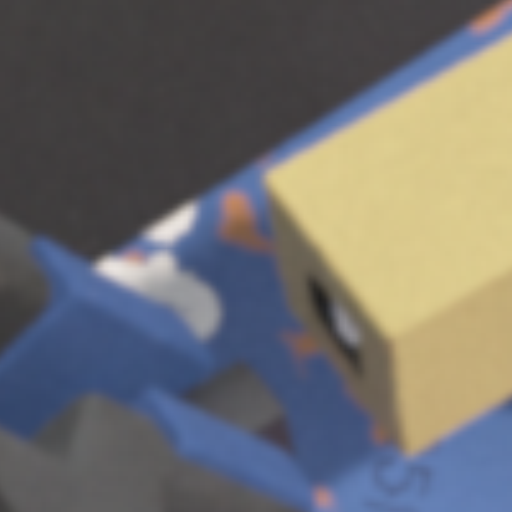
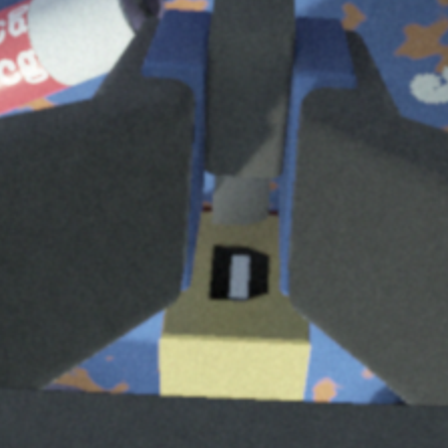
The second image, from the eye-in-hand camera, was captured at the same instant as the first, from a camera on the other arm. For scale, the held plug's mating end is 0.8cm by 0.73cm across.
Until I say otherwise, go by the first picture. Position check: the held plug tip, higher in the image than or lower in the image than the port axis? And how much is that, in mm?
3.2 mm lower

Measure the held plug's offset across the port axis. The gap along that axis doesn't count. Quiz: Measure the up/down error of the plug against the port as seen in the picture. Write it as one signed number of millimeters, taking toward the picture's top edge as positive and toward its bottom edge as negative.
-3.2 mm

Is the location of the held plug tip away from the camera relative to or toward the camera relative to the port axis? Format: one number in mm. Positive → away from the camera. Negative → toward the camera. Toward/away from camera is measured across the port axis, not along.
+4.8
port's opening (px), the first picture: (334, 322)
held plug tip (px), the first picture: (269, 404)
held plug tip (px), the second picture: (241, 202)
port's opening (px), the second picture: (240, 272)
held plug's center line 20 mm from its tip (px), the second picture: (248, 97)
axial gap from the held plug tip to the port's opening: 7.6 mm
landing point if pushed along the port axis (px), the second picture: (238, 237)
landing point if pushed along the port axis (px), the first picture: (343, 360)
